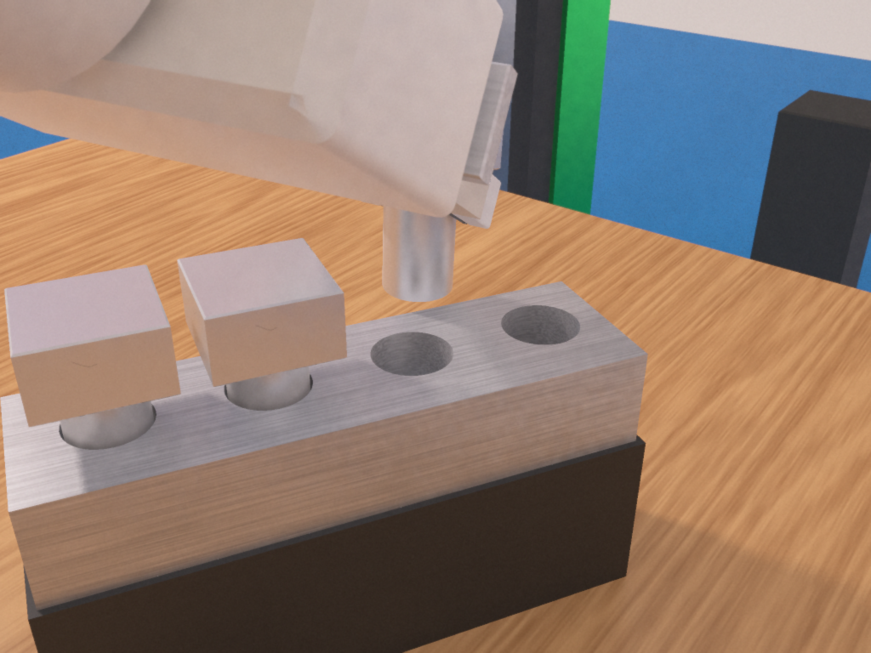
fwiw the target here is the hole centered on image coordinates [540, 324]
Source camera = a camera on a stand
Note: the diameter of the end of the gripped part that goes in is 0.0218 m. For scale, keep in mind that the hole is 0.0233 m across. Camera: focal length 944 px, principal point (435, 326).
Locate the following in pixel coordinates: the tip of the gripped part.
(417, 284)
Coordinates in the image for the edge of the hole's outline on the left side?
(501, 323)
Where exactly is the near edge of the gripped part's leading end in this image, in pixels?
(415, 301)
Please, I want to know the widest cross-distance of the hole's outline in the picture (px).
79 px
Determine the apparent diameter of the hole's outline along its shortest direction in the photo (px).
39 px
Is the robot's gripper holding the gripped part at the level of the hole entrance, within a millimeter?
No
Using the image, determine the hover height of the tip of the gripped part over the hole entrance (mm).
3.5 mm
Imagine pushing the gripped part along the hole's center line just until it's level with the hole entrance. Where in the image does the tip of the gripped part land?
(417, 294)
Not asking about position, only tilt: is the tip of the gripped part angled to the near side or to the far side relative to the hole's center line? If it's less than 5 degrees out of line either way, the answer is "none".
none
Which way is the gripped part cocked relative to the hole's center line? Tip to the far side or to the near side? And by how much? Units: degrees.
Far side, 0.8 degrees
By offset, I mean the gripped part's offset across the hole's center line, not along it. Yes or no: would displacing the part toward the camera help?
Yes
